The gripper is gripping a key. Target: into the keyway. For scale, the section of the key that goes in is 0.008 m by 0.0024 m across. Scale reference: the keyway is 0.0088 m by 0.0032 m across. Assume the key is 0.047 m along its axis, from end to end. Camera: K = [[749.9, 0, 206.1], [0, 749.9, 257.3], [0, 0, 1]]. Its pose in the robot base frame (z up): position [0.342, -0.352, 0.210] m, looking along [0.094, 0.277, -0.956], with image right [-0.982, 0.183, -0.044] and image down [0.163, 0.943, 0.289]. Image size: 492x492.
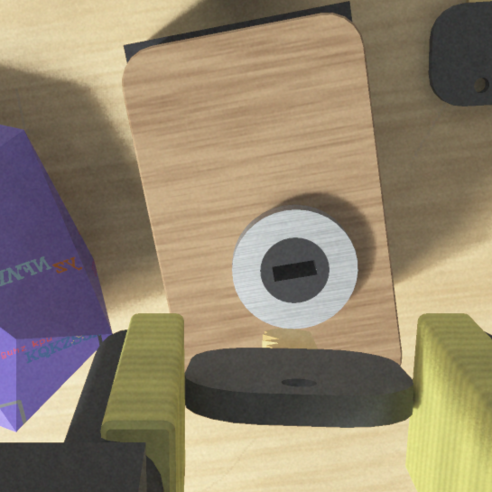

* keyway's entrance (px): x=294, y=270
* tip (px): x=284, y=335
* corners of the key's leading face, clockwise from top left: x=277, y=328, x=292, y=328, x=292, y=342, x=277, y=342
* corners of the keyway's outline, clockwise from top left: x=271, y=266, x=315, y=259, x=317, y=274, x=274, y=281
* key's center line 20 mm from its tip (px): x=290, y=359
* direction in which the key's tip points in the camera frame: [0.07, -0.06, 1.00]
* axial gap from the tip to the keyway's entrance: 28.5 mm
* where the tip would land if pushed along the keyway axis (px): x=277, y=281
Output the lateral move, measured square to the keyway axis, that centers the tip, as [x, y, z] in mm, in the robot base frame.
[-3.9, -1.6, 0.0]
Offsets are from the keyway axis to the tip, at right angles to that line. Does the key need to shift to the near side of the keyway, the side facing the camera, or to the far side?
near
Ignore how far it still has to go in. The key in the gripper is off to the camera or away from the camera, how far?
Away from the camera, 1.6 mm.
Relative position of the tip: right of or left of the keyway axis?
left
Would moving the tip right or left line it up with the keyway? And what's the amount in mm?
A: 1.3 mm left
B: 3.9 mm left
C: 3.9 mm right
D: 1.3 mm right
C
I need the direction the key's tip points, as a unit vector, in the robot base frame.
[0.02, 0.23, -0.97]
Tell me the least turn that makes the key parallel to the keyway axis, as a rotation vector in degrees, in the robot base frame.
[-13, 1, 0]
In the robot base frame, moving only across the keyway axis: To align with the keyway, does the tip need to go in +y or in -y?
-y
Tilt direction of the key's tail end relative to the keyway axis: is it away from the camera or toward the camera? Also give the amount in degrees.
13.2° toward
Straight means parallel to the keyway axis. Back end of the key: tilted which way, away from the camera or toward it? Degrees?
Toward the camera, 13.2°
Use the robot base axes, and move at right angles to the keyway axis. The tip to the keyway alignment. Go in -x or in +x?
-x
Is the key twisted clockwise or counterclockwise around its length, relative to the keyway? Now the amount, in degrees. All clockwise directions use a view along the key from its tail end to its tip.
10.5° clockwise
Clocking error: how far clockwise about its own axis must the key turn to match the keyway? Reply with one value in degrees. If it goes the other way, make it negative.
-10.5
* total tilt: 13.3°
